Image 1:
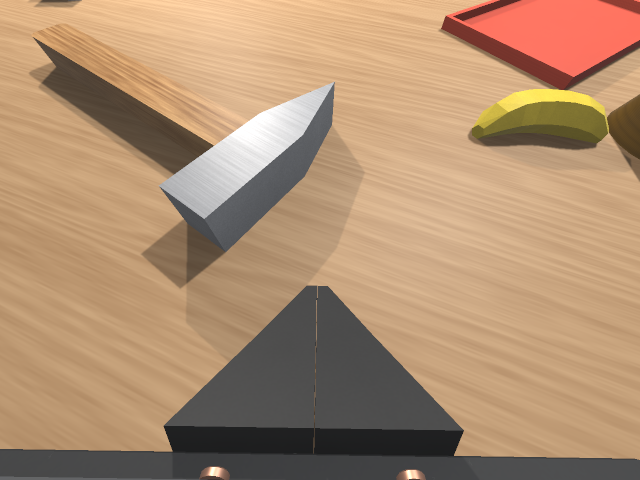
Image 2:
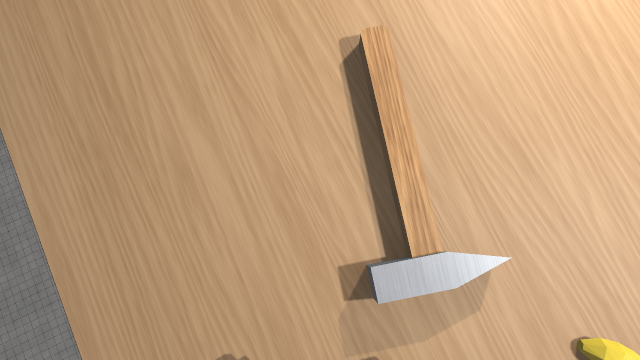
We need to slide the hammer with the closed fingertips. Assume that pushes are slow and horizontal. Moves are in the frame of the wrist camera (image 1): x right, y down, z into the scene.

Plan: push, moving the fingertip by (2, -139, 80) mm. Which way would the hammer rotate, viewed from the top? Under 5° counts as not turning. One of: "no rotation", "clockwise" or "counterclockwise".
counterclockwise

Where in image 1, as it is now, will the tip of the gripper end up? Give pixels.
(321, 86)

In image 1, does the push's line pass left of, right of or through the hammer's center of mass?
Right of it
